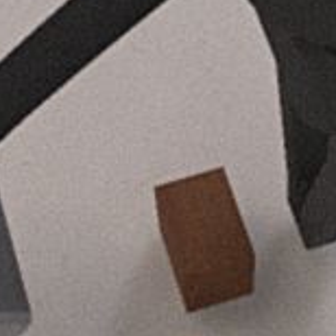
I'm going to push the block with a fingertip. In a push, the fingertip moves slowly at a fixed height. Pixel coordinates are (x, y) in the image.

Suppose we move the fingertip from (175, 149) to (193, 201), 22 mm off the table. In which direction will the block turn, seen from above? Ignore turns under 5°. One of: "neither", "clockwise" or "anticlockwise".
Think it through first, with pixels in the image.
In the image, it goes mostly down.
The center of mass is at (204, 241). Projected to the push's height, it's at (204, 236).
The push's line passes through the center of mass.
Pushing down, through the center of mass, slides it with almost no turn.
Answer: neither
